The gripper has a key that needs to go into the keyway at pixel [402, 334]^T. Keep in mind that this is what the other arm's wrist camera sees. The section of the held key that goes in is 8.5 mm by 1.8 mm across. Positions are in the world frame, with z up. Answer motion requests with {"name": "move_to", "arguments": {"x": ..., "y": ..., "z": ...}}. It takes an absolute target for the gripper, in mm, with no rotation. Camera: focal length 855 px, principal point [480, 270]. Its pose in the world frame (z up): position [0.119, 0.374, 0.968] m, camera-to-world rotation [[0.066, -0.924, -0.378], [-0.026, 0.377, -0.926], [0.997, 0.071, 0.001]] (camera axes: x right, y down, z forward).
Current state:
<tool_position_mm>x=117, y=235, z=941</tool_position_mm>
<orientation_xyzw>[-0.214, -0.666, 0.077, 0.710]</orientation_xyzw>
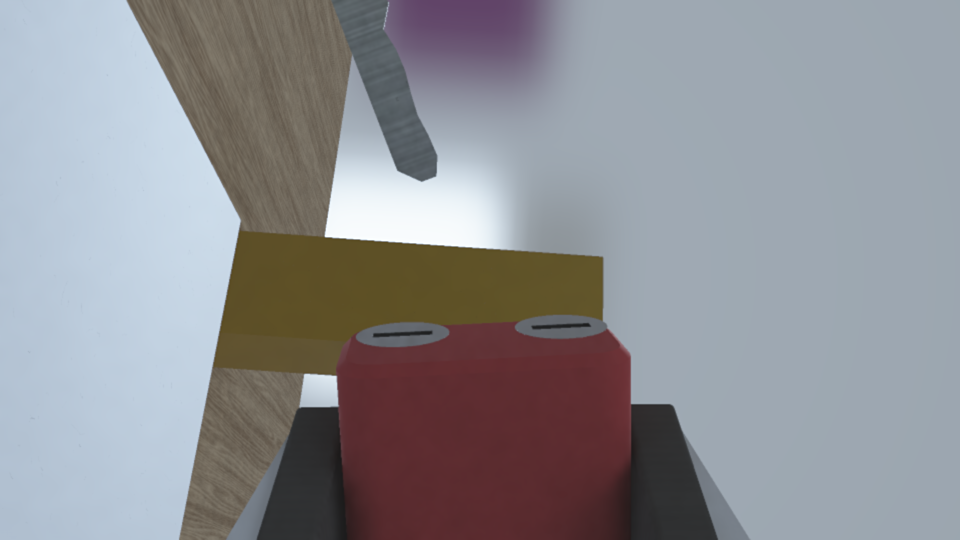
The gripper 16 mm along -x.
{"name": "move_to", "arguments": {"x": 101, "y": 235, "z": 941}}
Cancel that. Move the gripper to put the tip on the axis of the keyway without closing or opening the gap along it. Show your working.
Now at x=117, y=235, z=941
Move by x=1, y=8, z=-4
x: 117 + 1 = 118
y: 235 + 8 = 243
z: 941 - 4 = 937
Answer: {"name": "move_to", "arguments": {"x": 118, "y": 243, "z": 937}}
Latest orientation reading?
[-0.214, -0.666, 0.077, 0.710]
